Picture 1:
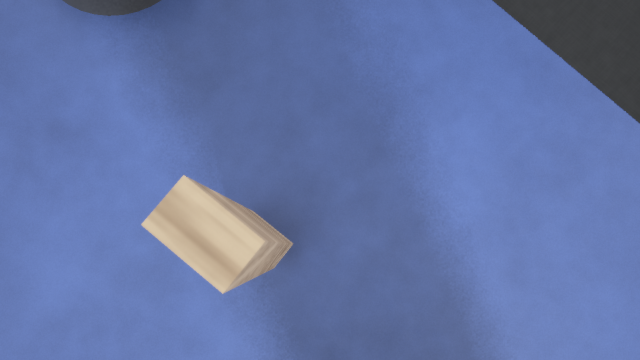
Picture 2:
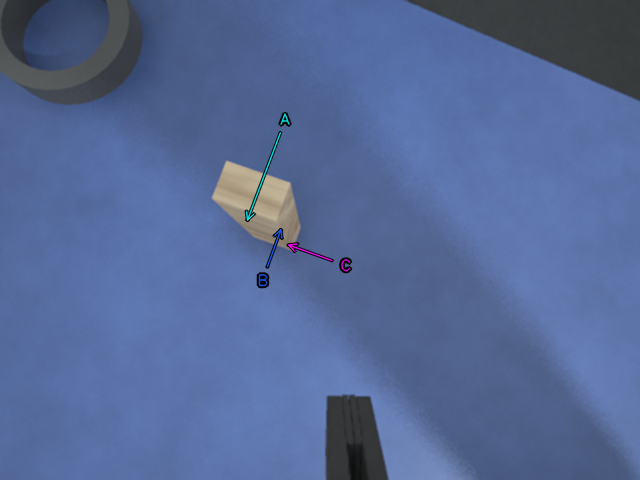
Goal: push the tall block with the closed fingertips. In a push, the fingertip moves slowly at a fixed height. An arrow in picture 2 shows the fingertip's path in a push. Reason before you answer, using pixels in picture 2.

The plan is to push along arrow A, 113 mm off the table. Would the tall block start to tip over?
Center of mass: [267, 216]
Path: [280, 132] to [247, 219]
The push is 113 mm up, and the edge of the base is 9 mm past the center of mass.
Tipping takes table friction over about 0.1, and most tables have more.
Answer: Yes
